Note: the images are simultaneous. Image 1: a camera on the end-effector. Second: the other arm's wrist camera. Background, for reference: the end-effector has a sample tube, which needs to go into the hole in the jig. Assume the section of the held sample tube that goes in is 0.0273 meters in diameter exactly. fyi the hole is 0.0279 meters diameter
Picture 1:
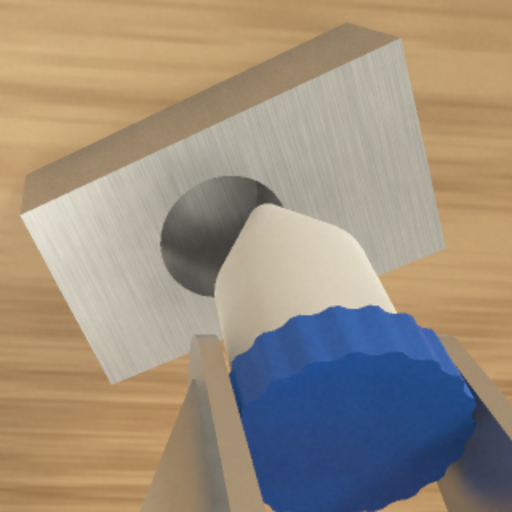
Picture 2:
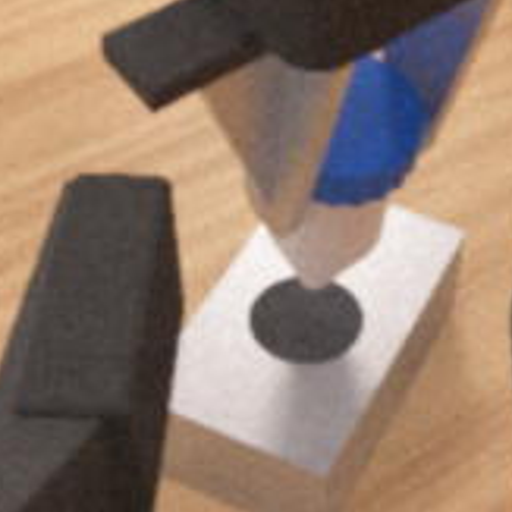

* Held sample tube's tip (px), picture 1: (265, 218)
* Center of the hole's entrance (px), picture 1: (224, 239)
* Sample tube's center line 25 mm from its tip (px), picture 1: (291, 288)
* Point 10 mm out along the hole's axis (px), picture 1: (234, 257)
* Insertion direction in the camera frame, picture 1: [-0.05, -0.50, 0.86]
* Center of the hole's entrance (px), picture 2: (306, 318)
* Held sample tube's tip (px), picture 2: (313, 277)
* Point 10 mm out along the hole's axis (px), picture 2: (306, 290)
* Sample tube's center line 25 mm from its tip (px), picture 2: (324, 217)
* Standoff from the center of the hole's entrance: 4.3 mm
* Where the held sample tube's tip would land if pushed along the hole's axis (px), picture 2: (313, 288)
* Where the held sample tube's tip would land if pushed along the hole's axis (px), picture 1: (260, 211)

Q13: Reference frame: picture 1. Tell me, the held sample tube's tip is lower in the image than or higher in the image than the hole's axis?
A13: Higher

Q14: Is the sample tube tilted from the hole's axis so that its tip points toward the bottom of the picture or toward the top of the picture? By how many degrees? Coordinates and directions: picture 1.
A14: 10° up
